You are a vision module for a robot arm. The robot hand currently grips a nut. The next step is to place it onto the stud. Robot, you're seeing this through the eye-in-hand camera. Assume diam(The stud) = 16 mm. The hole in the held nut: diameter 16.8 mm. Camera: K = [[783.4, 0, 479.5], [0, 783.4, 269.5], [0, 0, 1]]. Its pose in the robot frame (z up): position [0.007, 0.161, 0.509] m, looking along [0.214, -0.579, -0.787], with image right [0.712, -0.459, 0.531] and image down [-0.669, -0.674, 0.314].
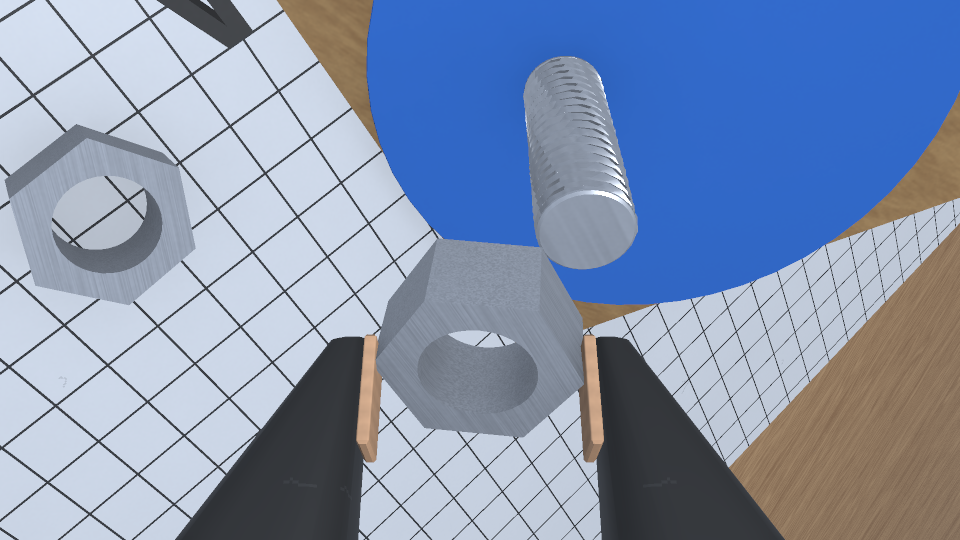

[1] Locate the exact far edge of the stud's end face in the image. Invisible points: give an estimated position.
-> (587, 268)

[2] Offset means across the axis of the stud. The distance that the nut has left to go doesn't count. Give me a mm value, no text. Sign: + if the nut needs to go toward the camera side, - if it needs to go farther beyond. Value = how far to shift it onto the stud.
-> 6.5

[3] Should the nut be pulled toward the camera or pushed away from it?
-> pulled

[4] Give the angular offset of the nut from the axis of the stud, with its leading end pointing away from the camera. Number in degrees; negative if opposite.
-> 2

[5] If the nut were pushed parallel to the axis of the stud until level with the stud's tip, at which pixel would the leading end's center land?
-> (484, 273)

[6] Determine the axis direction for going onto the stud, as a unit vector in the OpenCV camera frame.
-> [0.00, -0.65, 0.76]

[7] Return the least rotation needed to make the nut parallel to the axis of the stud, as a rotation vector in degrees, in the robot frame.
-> [2, 4, 2]

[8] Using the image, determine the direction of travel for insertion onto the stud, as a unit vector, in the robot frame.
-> [0.60, 0.00, -0.80]

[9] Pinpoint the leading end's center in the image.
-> (485, 308)

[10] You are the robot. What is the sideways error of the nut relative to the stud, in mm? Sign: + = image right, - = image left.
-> -16.3 mm

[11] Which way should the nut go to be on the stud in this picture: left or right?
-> right

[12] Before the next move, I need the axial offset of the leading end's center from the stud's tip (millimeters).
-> 8.0

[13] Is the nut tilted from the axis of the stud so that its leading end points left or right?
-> right
